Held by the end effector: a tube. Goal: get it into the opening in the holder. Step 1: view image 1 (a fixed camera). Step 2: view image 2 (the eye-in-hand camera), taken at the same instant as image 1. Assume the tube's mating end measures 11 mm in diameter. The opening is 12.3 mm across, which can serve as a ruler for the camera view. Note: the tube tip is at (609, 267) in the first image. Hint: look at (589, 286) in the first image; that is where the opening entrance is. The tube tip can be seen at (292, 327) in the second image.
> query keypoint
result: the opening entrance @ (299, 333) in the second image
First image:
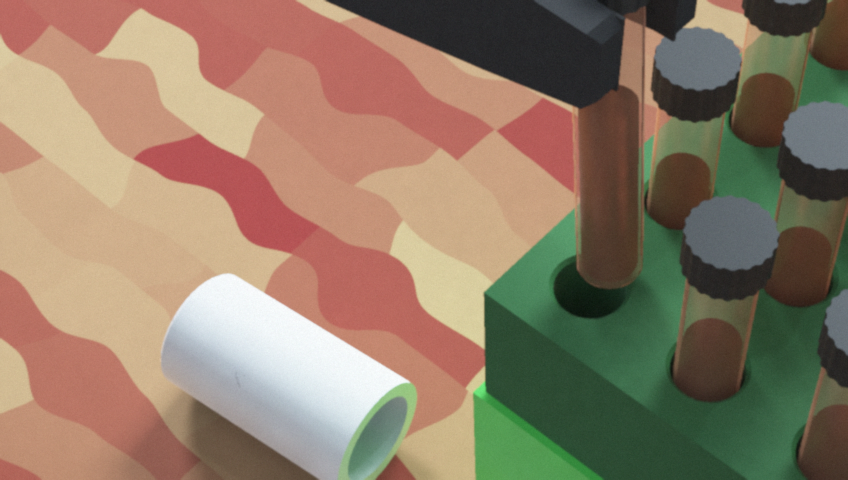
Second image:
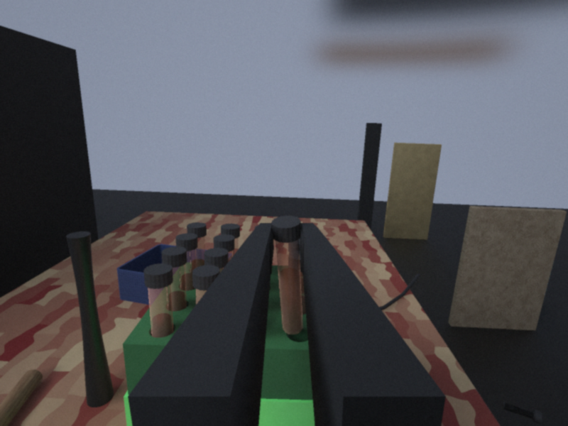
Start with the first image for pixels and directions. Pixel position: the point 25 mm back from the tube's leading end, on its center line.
(608, 153)
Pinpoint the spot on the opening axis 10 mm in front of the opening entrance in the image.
(592, 250)
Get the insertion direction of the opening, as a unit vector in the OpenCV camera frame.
[0.04, 0.61, 0.79]
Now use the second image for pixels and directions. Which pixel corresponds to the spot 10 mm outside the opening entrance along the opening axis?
(299, 317)
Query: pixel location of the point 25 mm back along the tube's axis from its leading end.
(290, 289)
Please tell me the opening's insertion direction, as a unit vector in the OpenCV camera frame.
[-0.03, 0.97, 0.26]
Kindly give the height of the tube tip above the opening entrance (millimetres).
2.8
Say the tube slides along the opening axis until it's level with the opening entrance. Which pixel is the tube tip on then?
(292, 332)
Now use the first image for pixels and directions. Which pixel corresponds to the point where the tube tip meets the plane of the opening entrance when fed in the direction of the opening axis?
(608, 277)
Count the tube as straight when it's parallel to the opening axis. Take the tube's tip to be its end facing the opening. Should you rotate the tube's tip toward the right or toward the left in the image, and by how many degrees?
Toward the left, 4°
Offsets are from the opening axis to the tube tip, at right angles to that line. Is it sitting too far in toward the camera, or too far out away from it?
Too far out away from it
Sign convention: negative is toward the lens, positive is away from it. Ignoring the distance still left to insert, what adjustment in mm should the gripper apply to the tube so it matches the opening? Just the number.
-2.0
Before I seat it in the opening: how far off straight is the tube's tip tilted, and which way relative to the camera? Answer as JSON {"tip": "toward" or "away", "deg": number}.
{"tip": "toward", "deg": 9}
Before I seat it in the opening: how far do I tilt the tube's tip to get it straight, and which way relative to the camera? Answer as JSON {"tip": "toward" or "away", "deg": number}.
{"tip": "away", "deg": 9}
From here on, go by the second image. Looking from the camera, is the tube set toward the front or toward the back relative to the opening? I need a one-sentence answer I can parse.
It is set toward the back.
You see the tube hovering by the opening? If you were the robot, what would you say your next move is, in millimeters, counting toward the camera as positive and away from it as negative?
+1.1 mm
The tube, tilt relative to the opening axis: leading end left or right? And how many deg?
5 deg right
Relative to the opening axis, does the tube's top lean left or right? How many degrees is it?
5 deg left
